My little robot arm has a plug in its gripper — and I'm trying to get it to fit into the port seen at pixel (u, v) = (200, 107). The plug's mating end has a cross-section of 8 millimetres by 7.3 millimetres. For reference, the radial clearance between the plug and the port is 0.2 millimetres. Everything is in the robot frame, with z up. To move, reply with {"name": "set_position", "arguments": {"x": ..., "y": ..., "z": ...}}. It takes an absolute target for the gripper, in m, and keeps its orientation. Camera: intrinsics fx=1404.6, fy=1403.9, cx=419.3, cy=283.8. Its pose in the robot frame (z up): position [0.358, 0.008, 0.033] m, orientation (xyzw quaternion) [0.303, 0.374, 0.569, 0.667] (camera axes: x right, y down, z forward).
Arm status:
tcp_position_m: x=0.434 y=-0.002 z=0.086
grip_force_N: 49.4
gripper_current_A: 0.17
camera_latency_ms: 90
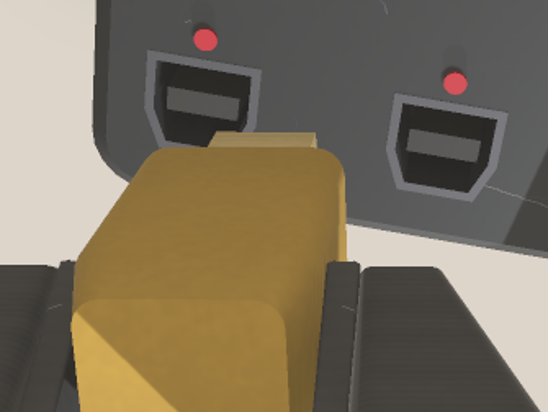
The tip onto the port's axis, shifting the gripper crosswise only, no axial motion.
{"name": "set_position", "arguments": {"x": 0.434, "y": -0.010, "z": 0.087}}
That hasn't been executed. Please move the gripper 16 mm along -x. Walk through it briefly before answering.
Now at x=0.434 y=-0.002 z=0.086
Move by x=-0.016 y=0.000 z=0.000
x: 0.434 - 0.016 = 0.418
y: -0.002 + 0.000 = -0.002
z: 0.086 + 0.000 = 0.086
=> {"name": "set_position", "arguments": {"x": 0.418, "y": -0.002, "z": 0.086}}
